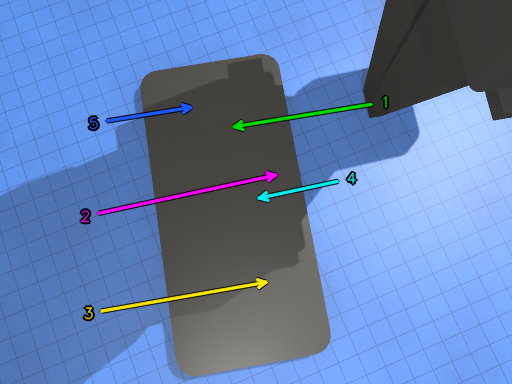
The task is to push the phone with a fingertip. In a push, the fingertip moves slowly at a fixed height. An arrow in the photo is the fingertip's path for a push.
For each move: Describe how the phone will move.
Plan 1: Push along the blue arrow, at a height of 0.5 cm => It slides, and turns clockwise by about 15° (seen from above).
